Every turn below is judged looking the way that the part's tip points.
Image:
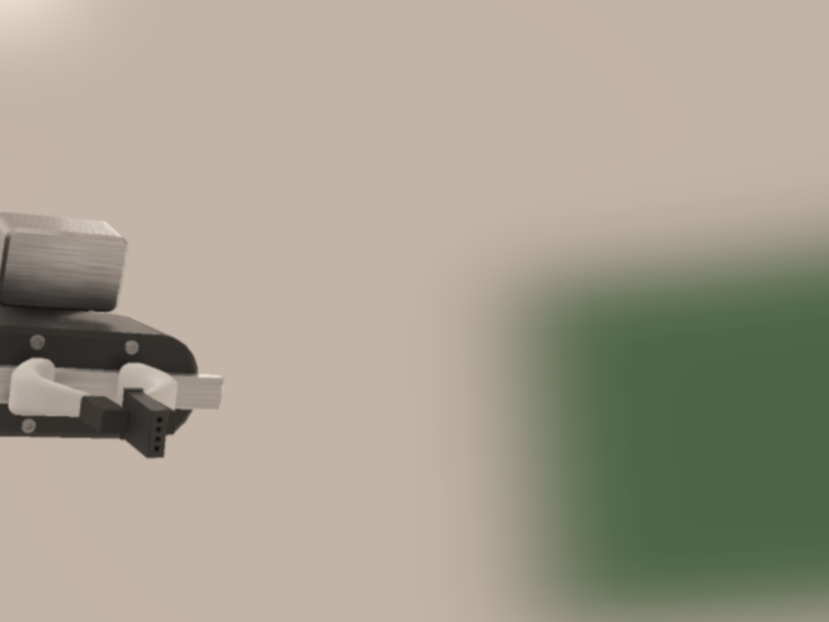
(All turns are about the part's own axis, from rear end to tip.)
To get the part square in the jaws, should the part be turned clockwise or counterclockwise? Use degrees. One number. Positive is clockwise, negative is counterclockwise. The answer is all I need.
-3
